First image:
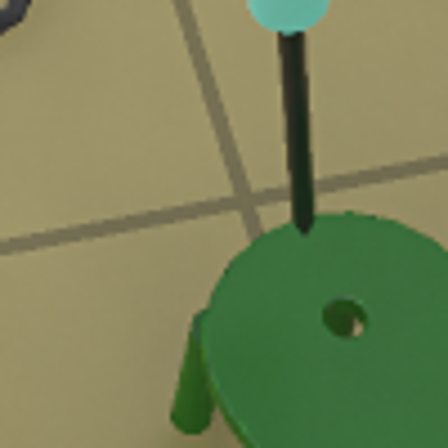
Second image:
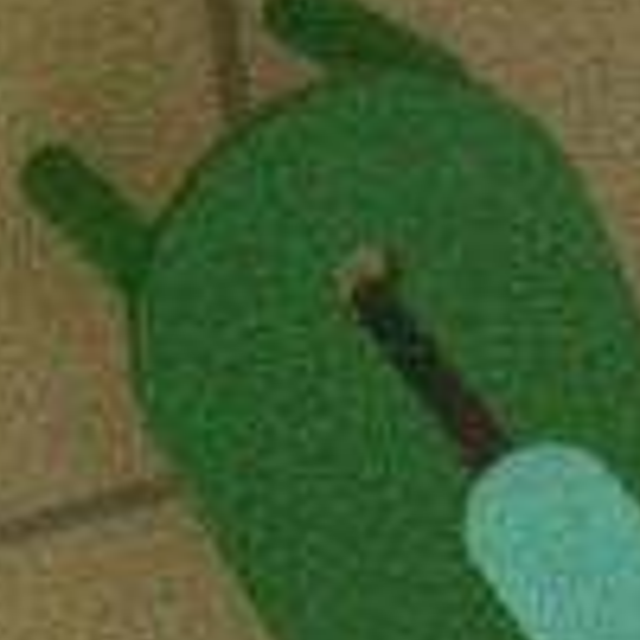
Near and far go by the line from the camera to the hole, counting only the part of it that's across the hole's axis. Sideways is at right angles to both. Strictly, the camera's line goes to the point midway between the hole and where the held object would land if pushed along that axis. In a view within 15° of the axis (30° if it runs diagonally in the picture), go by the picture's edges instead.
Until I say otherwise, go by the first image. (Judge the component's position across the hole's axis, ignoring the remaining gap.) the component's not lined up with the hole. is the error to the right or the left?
to the left

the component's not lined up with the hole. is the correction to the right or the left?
to the right

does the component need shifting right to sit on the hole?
yes

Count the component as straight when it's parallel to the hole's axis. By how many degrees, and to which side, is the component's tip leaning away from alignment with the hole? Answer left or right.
10 degrees, right

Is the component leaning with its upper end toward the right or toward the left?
Its upper end is leaning toward the left.

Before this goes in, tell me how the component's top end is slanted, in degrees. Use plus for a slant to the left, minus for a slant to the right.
+10°

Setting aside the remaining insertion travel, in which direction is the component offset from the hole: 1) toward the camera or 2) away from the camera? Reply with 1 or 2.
2
